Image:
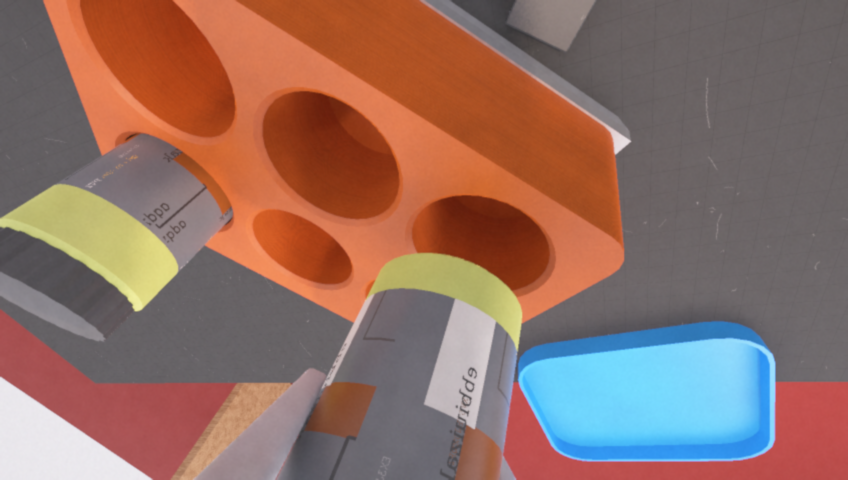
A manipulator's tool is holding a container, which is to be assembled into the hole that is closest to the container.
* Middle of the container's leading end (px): [447, 299]
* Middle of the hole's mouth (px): [475, 253]
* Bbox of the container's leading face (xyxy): [385, 253, 515, 335]
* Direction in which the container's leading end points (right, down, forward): [0.30, -0.70, 0.65]
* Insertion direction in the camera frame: [0.30, -0.70, 0.65]
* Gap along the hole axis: 19.7 mm
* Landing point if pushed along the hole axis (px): [461, 255]
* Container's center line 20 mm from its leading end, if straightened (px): [430, 354]
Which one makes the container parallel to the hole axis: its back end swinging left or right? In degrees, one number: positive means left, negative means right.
0
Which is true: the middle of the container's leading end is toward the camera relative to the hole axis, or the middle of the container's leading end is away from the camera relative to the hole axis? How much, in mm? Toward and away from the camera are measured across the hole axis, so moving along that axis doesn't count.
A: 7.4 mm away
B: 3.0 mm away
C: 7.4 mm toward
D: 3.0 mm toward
B
